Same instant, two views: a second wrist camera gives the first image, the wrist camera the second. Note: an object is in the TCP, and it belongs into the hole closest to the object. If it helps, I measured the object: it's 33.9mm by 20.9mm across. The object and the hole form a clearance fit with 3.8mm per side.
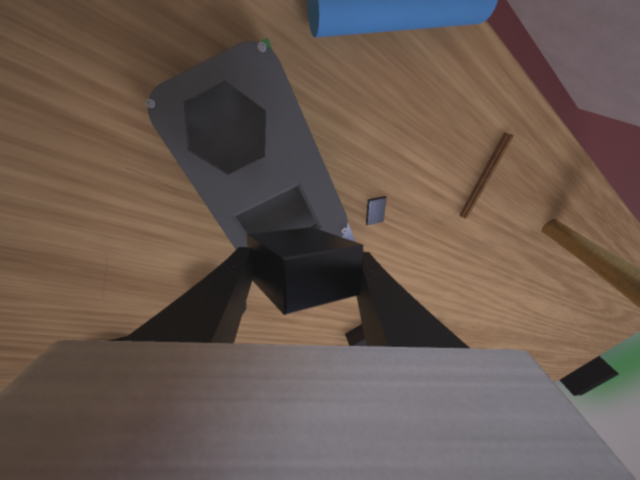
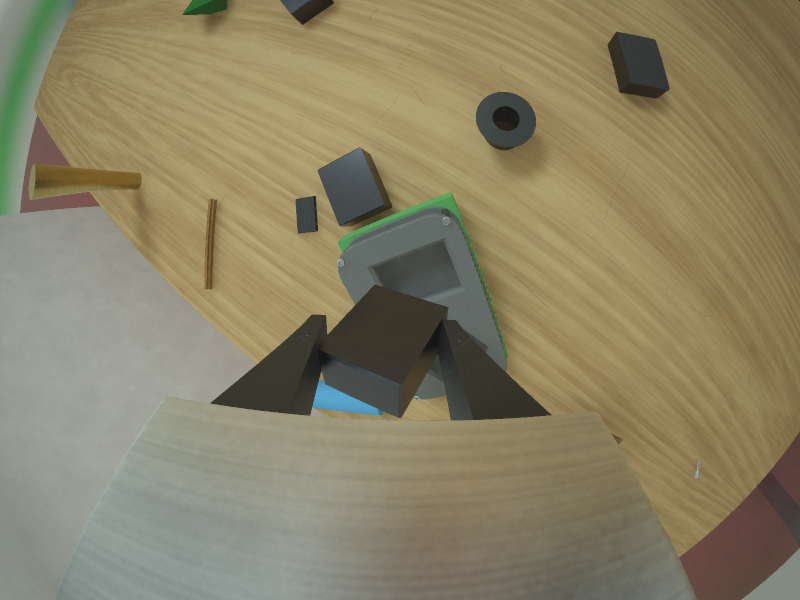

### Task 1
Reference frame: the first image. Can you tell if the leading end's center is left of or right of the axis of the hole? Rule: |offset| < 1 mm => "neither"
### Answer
neither

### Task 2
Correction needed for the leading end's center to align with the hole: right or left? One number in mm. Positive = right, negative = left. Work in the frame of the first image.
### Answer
-0.5

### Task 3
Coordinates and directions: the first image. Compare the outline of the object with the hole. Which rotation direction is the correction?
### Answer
Counterclockwise

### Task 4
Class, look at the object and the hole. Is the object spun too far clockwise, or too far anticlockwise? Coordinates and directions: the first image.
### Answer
clockwise

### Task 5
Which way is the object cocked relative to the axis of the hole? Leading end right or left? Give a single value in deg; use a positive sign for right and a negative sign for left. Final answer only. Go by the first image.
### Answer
-20.6

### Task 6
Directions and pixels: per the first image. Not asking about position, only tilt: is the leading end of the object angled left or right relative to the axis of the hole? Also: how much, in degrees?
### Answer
Left, 20.6°

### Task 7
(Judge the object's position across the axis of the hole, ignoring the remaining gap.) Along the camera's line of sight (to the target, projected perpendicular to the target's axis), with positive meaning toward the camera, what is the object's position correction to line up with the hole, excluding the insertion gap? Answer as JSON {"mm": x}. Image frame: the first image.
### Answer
{"mm": 1.5}

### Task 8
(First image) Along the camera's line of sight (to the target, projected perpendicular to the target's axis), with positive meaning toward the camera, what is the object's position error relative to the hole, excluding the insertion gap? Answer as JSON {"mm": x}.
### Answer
{"mm": -1.5}

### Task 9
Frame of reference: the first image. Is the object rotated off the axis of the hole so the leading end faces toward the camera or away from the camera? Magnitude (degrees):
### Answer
Away, 8.8°

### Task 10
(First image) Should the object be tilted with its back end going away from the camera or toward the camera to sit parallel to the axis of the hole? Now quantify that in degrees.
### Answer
Away, 8.8°
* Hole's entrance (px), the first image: [277, 222]
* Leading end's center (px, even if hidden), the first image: [281, 250]
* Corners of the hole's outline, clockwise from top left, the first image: [235, 217], [297, 186], [317, 226], [259, 255]
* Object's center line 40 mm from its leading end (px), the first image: [321, 275]
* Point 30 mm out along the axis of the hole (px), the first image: [279, 241]
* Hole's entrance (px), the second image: [417, 278]
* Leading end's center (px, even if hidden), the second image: [410, 313]
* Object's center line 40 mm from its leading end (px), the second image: [362, 378]
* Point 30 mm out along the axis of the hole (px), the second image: [413, 306]
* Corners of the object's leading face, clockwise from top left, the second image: [377, 285], [447, 307], [442, 340], [379, 318]
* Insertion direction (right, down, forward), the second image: [0.11, -0.50, 0.86]
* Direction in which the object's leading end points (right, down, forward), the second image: [0.45, -0.57, 0.69]
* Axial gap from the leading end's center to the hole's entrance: 38.6 mm
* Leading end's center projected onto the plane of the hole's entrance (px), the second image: [416, 276]
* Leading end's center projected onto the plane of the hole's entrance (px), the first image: [278, 224]

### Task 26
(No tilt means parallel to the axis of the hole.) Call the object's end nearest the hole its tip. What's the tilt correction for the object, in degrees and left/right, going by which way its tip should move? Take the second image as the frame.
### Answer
19.1° left

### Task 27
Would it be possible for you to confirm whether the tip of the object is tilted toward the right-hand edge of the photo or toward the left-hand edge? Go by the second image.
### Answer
It is tilted toward the right-hand edge.
